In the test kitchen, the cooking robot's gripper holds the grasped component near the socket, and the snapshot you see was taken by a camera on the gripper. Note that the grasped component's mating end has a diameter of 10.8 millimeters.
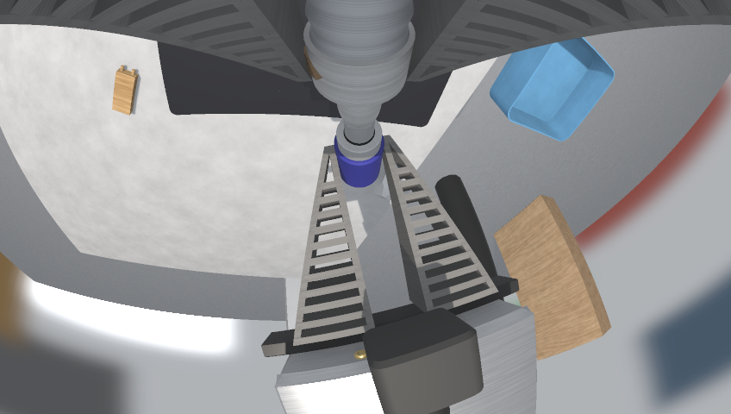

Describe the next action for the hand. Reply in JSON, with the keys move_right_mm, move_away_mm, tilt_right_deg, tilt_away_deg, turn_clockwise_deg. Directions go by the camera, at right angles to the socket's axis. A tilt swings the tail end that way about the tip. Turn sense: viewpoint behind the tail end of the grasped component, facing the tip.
{"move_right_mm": 0.0, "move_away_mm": -0.1, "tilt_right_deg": 0, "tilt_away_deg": 0, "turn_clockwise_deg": 0}
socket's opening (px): (359, 131)
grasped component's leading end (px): (359, 131)
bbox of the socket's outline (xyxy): [344, 119, 374, 145]
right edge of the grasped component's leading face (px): (373, 131)
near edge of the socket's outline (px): (359, 145)
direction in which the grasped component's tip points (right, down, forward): [-0.01, 0.26, 0.97]
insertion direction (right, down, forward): [-0.01, 0.26, 0.97]
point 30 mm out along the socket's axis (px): (359, 77)
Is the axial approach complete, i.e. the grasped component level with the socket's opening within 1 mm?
yes
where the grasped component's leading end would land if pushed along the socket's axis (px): (359, 131)
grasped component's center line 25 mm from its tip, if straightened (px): (359, 88)
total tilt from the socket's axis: 0°
